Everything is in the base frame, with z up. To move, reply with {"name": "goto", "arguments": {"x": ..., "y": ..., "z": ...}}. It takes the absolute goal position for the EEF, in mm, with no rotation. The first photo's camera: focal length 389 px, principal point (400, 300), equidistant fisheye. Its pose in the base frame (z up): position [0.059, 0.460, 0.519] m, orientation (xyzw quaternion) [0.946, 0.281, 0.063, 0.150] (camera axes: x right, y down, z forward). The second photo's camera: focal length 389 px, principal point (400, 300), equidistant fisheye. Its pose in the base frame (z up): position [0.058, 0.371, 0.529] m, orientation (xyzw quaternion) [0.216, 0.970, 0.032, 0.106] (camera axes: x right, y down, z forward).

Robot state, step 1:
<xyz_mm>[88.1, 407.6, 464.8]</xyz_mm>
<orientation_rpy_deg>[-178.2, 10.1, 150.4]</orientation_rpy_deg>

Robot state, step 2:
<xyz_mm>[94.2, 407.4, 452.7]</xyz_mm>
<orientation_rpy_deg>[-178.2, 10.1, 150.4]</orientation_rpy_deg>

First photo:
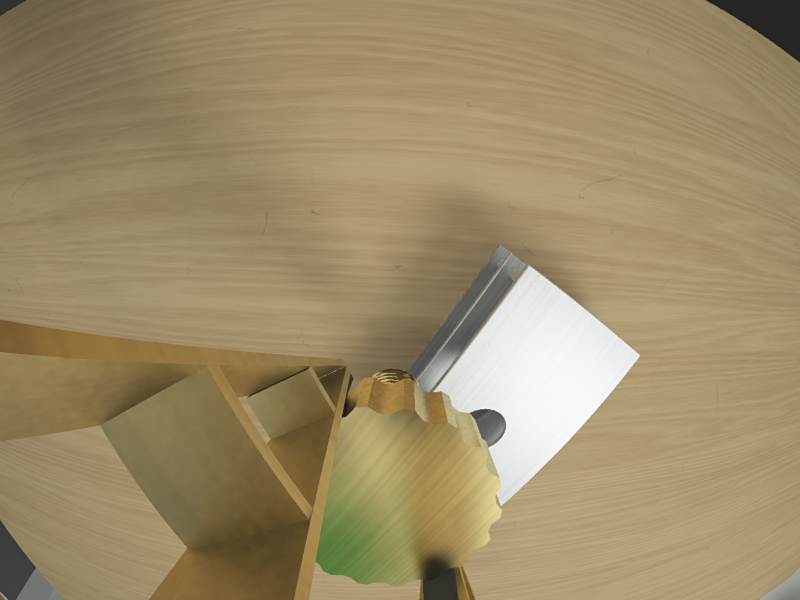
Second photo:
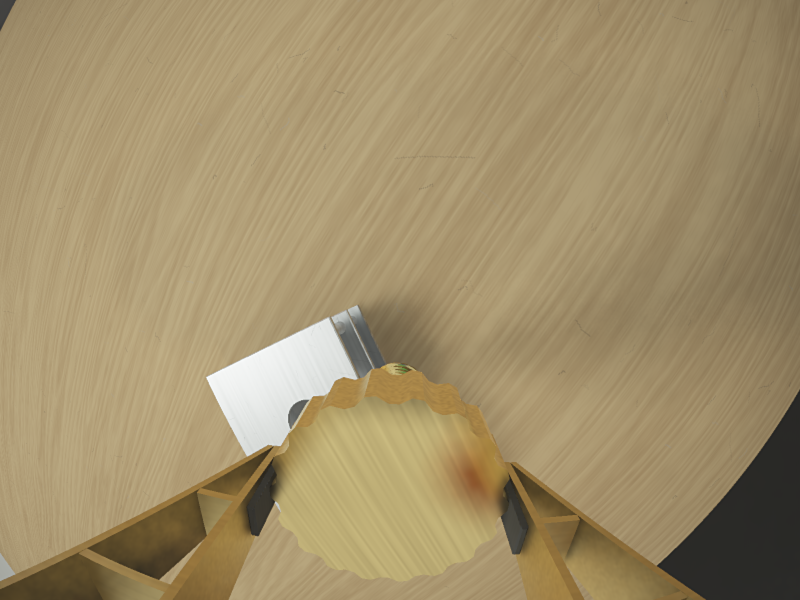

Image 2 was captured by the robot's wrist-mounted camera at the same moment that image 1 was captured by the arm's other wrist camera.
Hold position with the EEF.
{"name": "goto", "arguments": {"x": 94.2, "y": 407.4, "z": 452.7}}
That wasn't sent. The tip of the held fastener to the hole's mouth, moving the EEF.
{"name": "goto", "arguments": {"x": 133.1, "y": 409.3, "z": 450.1}}
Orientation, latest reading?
[-178.2, 10.1, 150.4]
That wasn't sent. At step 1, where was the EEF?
[88.1, 407.6, 464.8]
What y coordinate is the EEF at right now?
407.4
